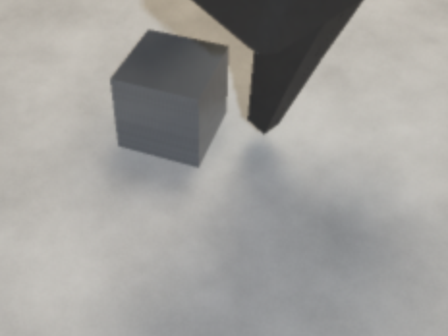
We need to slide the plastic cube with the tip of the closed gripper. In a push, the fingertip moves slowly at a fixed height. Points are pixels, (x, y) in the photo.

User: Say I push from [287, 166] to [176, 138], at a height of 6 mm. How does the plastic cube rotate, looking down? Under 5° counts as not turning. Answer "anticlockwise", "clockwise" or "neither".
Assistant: clockwise
